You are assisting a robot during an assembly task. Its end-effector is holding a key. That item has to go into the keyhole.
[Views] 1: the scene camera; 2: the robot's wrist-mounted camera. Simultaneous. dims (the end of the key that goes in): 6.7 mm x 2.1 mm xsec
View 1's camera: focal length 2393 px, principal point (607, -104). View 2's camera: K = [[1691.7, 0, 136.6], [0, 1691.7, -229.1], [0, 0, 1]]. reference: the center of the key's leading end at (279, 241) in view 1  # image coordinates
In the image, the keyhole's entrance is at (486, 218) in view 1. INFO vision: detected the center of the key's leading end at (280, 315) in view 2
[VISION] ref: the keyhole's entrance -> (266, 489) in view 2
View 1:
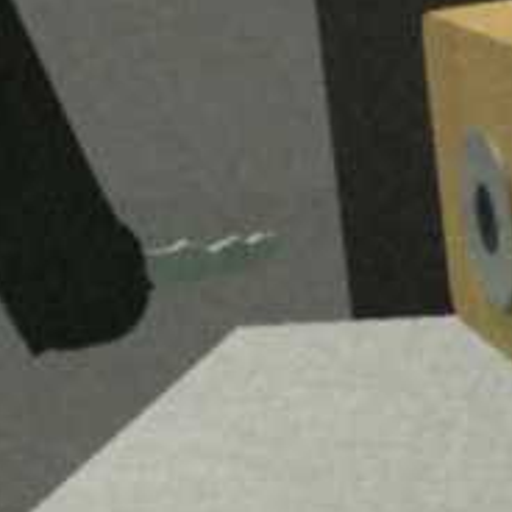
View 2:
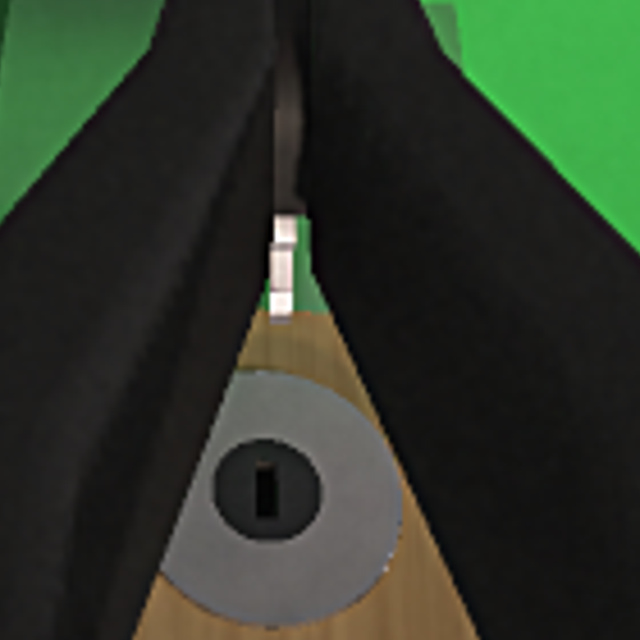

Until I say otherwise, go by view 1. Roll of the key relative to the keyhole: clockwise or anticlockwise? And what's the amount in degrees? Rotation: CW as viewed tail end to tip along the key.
0°
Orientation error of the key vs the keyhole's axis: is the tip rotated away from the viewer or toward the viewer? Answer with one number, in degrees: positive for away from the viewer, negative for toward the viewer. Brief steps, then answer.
If it were straight, the key would be seen about 80° from end-on
It's seen about 78° from end-on
Its tail end leans 80 - 78 = 2° toward the viewer, so its tip points away from the viewer
Answer: +2
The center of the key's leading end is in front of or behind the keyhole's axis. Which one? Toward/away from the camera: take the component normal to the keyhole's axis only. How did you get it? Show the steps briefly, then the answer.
View 1: tip at (279, 241), keyhole at (486, 218)
View 2: tip at (280, 315), keyhole at (266, 489)
Let g be the gap along the axis, d the offset away from view 1's camera, and s the offset downward in view 1
s ≈ -2.4 mm
In view 1 it looks 34.6 mm out along the axis: 0.96 g + 0.26 d = 34.6
In view 2 it looks -0.2 mm across the axis (right is positive): 0.95 d - 0.31 s = -0.2
Solving: g = 36.3 mm, d = -1.0 mm
Answer: in front
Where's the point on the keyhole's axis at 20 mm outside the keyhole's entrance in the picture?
(374, 239)
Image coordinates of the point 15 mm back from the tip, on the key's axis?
(190, 260)
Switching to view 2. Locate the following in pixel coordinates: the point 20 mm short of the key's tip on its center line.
(284, 182)
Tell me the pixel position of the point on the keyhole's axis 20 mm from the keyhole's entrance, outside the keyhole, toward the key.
(275, 387)
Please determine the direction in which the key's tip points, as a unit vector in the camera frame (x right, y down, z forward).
[0.03, 0.81, 0.58]
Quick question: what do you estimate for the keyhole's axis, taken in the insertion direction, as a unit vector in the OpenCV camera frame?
[0.00, 0.80, 0.59]
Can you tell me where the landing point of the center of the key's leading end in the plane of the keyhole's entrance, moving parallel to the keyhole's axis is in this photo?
(263, 510)
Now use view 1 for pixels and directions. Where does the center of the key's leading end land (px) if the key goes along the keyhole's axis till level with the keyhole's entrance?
(485, 204)
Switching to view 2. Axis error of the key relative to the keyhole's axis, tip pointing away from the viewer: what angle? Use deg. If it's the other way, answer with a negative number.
-1
